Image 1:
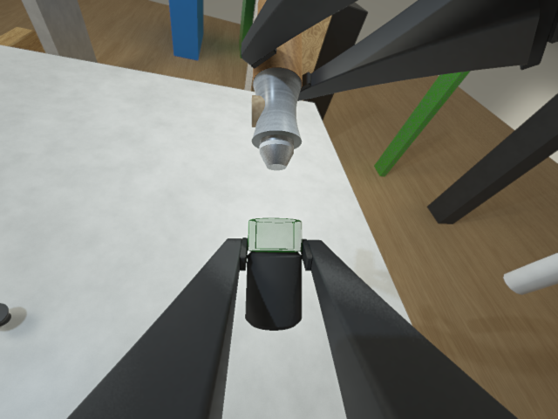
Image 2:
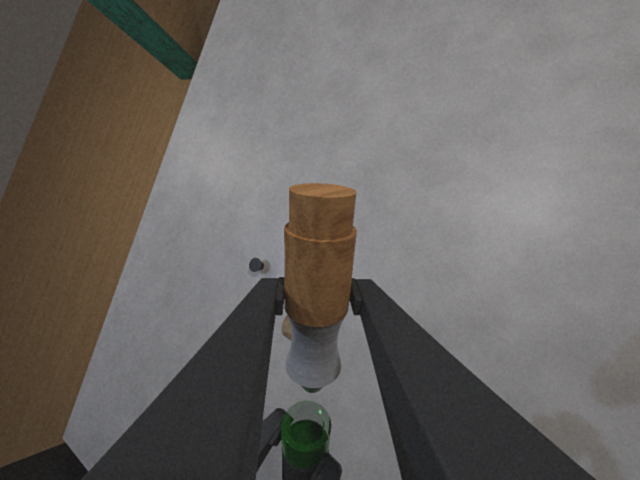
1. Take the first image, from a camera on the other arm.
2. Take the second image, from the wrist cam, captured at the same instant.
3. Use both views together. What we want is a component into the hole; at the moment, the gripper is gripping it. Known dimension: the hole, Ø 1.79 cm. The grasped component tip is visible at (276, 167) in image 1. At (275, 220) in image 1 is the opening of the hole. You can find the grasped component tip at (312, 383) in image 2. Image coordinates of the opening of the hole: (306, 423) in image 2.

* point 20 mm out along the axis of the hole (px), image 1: (275, 178)
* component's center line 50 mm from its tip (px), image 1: (277, 75)
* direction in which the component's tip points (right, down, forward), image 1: [-0.01, 0.99, -0.15]
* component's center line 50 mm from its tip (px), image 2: (317, 292)
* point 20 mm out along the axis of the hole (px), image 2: (307, 395)
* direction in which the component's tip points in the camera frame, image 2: [-0.05, 0.92, 0.38]
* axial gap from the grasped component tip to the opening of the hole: 26.3 mm
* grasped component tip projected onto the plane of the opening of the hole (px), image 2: (310, 420)
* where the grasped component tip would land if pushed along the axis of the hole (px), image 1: (275, 221)
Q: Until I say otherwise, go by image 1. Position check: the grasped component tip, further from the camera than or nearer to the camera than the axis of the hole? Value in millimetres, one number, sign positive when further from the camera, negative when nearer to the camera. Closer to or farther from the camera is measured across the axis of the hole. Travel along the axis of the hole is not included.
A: 2.2
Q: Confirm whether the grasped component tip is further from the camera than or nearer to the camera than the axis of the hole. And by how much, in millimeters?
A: further, 2.2 mm
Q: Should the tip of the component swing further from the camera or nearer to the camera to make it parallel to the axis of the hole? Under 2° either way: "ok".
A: ok
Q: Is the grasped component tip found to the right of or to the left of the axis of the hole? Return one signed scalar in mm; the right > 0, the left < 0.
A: 0.2
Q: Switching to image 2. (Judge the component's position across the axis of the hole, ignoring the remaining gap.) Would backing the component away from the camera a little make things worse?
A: Yes
